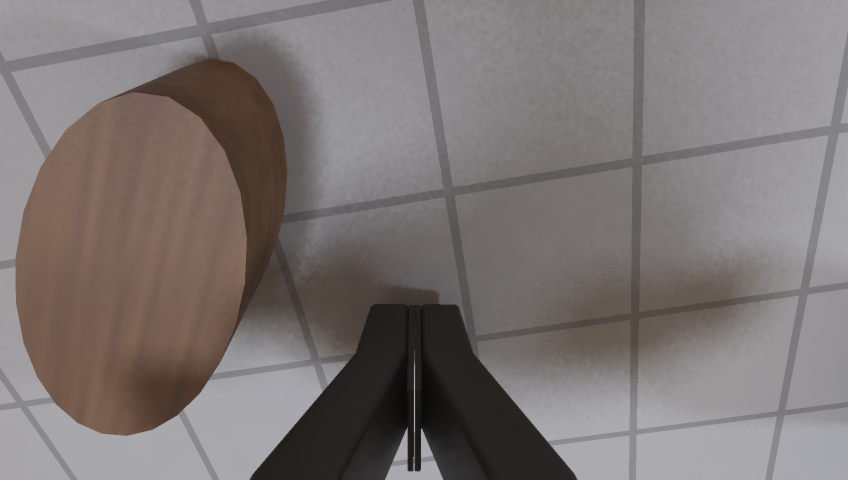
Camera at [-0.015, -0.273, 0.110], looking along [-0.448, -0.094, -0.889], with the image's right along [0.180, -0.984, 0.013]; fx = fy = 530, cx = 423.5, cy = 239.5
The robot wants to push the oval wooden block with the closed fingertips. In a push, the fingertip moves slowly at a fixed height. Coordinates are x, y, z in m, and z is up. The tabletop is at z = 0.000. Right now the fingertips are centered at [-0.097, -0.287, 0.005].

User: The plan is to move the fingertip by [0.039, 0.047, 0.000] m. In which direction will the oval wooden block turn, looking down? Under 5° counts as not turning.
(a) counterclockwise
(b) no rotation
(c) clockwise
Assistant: a

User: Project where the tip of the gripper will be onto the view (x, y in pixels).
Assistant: [223, 164]

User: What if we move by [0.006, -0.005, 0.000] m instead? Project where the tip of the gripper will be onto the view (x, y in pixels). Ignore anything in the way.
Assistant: [438, 325]

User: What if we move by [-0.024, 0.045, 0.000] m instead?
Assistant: [227, 391]

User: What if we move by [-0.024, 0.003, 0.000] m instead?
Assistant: [389, 411]

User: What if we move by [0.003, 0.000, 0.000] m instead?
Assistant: [416, 333]

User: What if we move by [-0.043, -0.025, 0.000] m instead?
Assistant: [473, 472]
